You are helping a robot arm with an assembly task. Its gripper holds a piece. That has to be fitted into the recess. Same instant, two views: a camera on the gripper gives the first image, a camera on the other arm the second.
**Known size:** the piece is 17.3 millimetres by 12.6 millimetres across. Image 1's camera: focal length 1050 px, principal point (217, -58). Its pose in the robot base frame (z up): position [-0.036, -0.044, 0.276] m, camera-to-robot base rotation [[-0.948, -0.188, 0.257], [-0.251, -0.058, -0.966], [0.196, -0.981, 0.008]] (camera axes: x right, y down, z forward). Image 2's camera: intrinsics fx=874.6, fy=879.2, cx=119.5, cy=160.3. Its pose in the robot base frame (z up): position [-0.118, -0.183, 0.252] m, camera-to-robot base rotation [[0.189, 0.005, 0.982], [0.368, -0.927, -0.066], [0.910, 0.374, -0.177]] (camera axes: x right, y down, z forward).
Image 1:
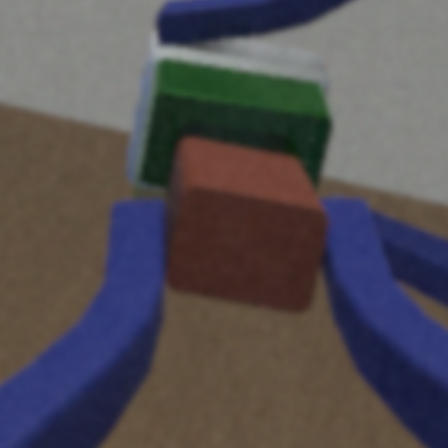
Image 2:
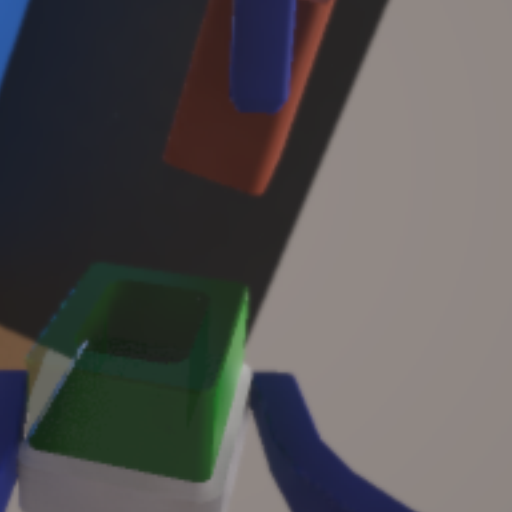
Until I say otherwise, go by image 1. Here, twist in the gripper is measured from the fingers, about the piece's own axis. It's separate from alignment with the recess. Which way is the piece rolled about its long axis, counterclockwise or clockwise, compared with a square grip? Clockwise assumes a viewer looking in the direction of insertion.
clockwise
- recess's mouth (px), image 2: (145, 318)
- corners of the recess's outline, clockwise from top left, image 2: (112, 277), (213, 292), (184, 367), (68, 347)
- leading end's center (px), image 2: (223, 158)
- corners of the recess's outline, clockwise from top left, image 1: (179, 119), (302, 137), (282, 220), (162, 203)
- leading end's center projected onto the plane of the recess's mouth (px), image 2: (214, 317)
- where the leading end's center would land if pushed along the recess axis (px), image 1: (224, 117)

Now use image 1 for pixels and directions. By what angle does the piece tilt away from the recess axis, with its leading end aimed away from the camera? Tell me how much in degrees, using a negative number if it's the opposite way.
14

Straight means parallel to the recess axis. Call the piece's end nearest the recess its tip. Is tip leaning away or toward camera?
away
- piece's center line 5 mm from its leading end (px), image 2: (235, 121)
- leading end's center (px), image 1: (232, 192)
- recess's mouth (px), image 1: (232, 170)
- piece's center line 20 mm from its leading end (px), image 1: (245, 241)
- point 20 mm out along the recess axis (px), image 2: (148, 179)
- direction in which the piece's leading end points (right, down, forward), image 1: [-0.06, -0.05, 1.00]

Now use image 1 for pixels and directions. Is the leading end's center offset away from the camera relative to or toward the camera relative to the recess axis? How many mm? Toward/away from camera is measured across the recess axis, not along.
toward, 9.4 mm

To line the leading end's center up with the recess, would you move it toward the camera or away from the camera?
away
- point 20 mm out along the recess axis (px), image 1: (239, 240)

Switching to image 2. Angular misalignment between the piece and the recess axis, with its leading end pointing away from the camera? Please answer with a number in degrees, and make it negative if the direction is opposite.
1
